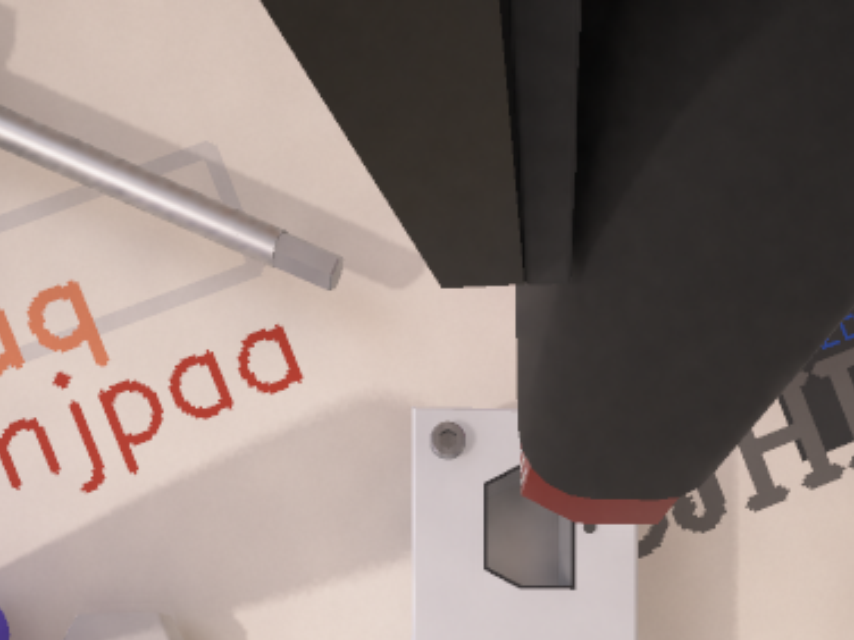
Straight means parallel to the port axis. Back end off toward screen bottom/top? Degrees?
Toward screen top, 9°

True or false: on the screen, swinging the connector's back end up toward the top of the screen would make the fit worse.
True

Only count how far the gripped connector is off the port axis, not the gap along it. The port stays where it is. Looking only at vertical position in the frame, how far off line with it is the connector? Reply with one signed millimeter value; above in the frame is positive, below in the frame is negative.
-1 mm

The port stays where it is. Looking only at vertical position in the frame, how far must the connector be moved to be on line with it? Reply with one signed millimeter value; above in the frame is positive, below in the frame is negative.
+1 mm

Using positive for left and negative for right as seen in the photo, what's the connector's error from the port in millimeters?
+1 mm
